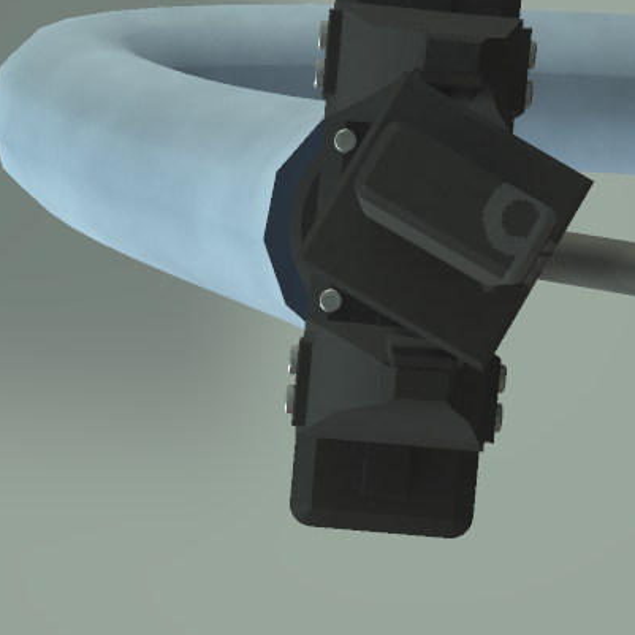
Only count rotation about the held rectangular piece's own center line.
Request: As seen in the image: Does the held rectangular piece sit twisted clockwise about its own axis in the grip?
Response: yes

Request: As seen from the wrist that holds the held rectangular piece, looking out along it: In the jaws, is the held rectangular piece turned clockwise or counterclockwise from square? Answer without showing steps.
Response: counterclockwise

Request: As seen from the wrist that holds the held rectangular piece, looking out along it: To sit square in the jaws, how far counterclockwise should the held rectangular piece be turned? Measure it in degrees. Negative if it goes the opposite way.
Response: -25

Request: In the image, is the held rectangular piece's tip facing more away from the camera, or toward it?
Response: toward

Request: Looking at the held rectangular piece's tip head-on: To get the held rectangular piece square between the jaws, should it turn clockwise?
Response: no
